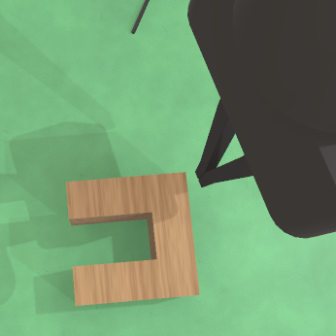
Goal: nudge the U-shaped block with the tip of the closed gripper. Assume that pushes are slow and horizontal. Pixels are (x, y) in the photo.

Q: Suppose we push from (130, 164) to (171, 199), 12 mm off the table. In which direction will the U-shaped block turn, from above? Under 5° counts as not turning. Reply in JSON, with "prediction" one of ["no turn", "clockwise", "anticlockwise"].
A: {"prediction": "clockwise"}
